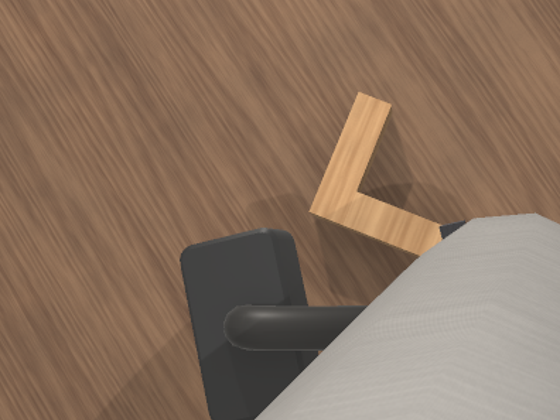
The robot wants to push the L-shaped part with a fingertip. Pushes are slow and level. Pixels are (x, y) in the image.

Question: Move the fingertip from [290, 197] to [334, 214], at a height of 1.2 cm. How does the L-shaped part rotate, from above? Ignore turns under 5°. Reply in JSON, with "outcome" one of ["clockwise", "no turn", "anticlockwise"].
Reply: {"outcome": "anticlockwise"}
